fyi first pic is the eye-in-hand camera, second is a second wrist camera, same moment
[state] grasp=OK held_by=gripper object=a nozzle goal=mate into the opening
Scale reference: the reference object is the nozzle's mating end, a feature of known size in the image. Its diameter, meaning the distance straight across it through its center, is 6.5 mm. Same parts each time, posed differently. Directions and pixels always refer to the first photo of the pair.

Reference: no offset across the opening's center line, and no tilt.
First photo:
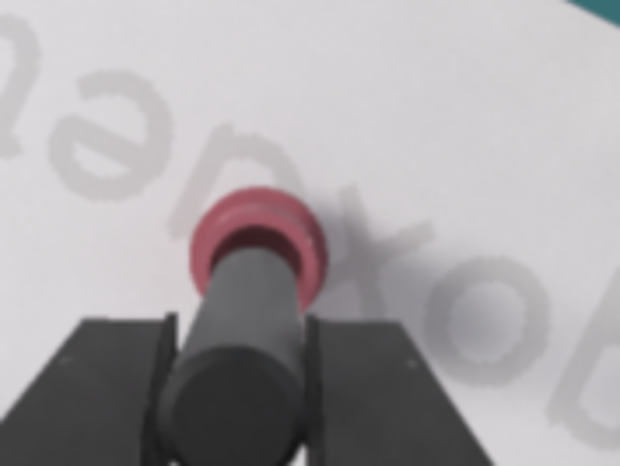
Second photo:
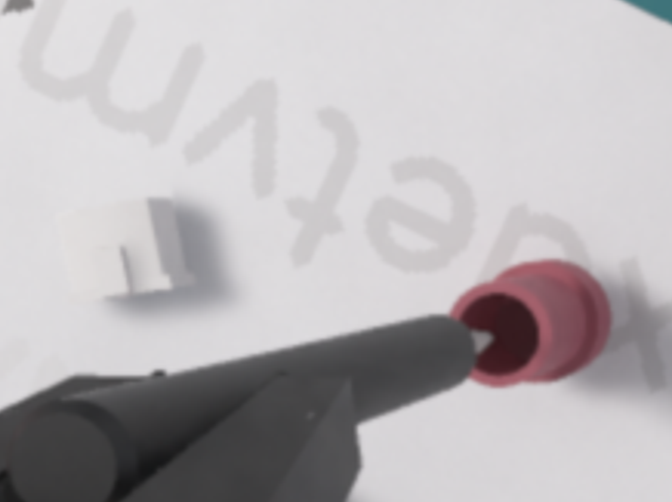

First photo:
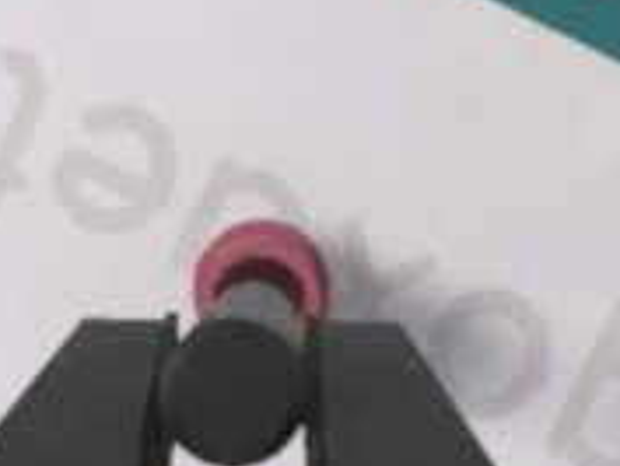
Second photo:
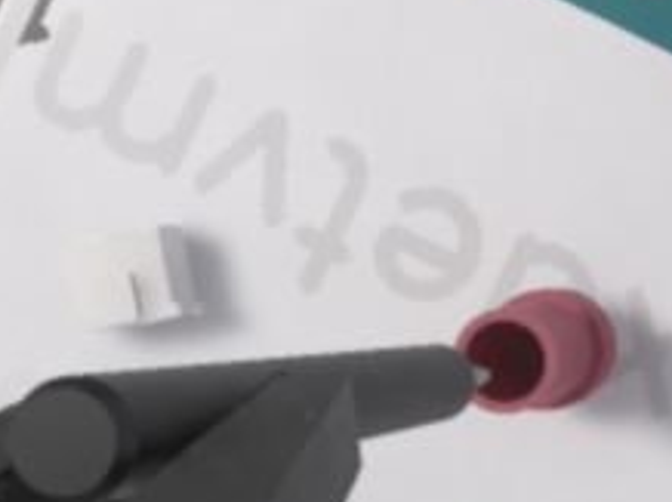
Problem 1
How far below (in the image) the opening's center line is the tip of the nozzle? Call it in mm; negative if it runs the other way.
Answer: 1

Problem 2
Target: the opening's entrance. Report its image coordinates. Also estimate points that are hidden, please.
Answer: (259, 302)

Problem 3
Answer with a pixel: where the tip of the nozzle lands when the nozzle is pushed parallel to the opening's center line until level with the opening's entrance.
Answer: (255, 313)

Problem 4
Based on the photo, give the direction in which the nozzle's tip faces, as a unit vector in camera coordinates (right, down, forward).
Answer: [0.02, 0.03, 1.00]

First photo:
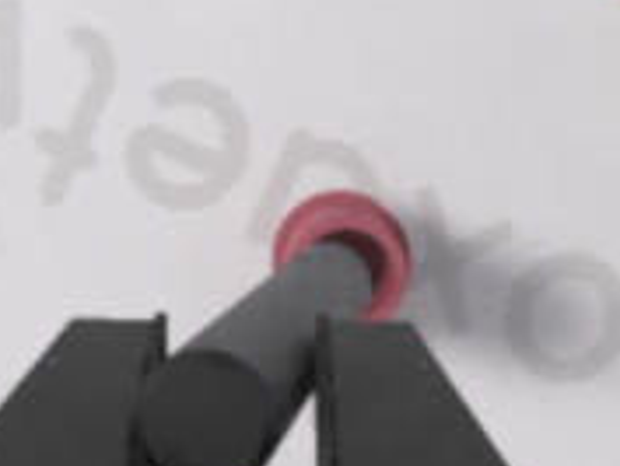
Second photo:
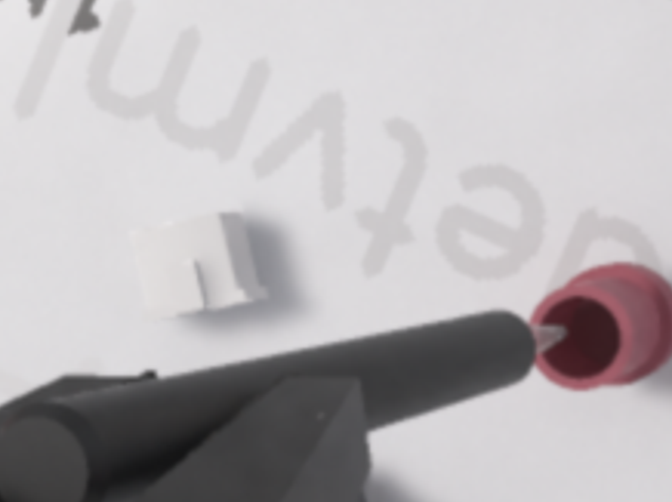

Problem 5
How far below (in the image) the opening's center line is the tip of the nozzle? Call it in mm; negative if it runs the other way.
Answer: -1

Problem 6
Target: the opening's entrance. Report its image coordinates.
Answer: (346, 275)

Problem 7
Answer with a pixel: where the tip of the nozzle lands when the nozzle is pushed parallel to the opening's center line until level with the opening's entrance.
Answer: (340, 264)

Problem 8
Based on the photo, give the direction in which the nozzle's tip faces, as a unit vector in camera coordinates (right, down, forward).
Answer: [0.16, -0.06, 0.99]
